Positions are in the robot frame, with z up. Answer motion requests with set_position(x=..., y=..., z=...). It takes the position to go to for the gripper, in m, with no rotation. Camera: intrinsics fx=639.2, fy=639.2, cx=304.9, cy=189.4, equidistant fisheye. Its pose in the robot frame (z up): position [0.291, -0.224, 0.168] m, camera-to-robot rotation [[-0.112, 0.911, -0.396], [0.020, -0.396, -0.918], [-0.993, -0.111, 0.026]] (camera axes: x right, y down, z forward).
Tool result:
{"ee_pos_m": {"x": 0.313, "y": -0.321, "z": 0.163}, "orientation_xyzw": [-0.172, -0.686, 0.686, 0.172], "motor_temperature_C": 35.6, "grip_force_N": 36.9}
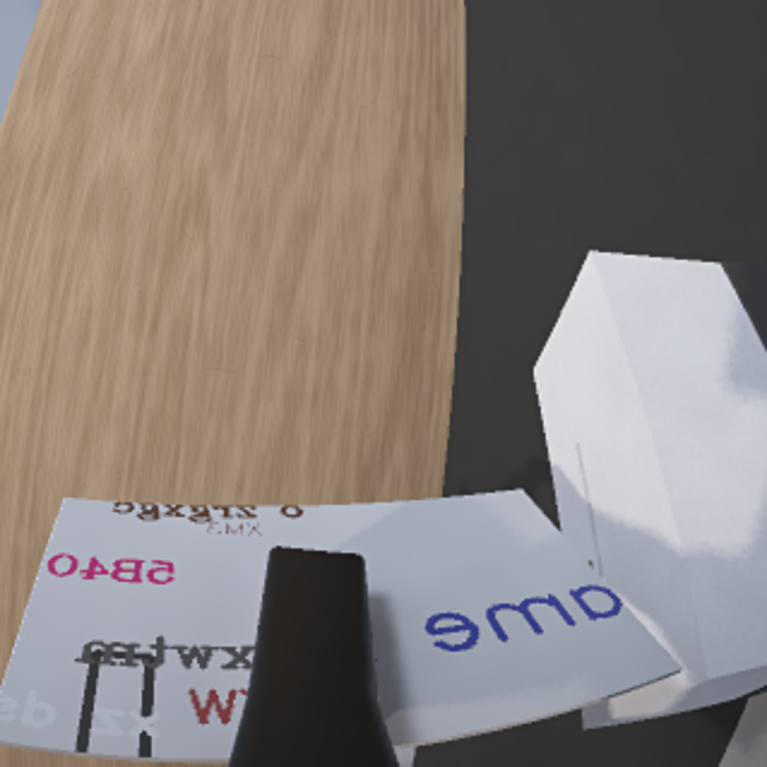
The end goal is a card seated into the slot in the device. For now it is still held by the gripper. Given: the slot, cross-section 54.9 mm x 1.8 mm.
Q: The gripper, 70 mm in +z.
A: set_position(x=0.313, y=-0.321, z=0.233)
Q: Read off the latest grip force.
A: 36.9 N
